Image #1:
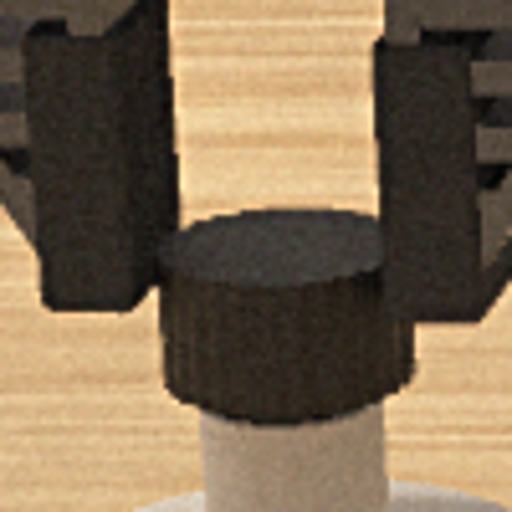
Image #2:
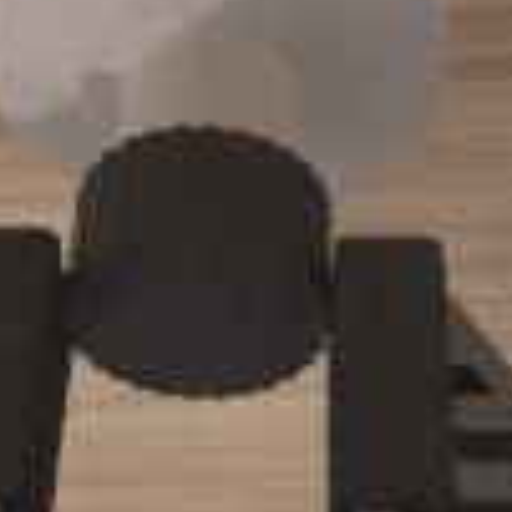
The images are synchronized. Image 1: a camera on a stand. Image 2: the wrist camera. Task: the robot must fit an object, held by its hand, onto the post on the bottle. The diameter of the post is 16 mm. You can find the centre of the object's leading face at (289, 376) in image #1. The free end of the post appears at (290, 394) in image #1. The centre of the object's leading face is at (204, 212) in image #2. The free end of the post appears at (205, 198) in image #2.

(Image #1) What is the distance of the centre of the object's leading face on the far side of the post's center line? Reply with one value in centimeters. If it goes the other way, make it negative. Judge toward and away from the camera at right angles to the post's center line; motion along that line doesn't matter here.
0.01
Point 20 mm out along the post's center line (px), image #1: (277, 173)
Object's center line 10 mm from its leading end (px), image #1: (283, 266)
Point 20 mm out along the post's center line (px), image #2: (191, 392)
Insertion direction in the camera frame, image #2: [0.02, -0.76, 0.65]
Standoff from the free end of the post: 0.16 cm
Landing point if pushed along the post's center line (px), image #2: (205, 198)
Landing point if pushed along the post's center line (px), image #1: (291, 394)
